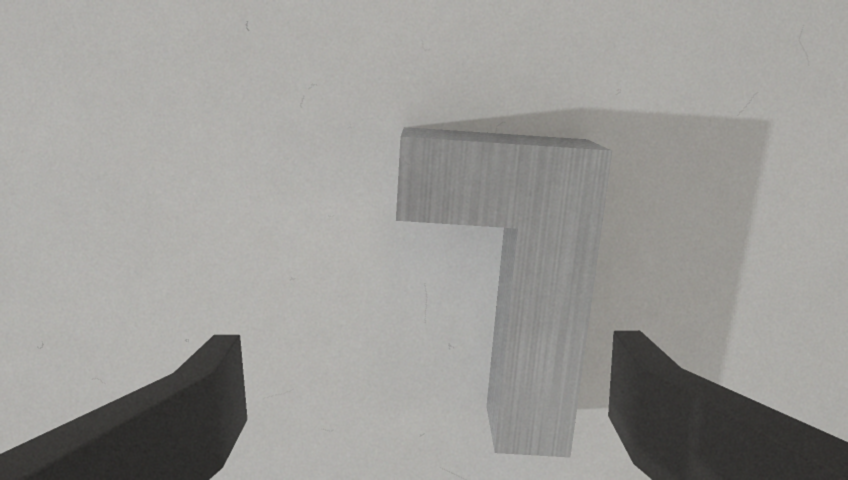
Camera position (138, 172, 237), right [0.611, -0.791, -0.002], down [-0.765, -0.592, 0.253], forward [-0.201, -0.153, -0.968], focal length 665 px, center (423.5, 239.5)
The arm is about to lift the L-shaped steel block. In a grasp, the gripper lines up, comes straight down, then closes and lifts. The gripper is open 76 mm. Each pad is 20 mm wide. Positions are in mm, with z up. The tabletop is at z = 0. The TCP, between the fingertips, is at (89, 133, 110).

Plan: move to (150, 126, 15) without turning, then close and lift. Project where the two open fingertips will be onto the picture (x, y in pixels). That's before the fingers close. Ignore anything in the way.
(443, 125) and (674, 122)

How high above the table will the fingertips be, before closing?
15 mm

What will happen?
A finger hits the L-shaped steel block on the way in.

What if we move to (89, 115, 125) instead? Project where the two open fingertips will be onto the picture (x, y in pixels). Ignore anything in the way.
(303, 466) and (702, 462)

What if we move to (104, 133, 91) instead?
(302, 293) and (632, 290)

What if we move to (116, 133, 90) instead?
(333, 252) and (666, 248)

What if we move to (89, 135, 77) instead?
(271, 314) and (568, 311)
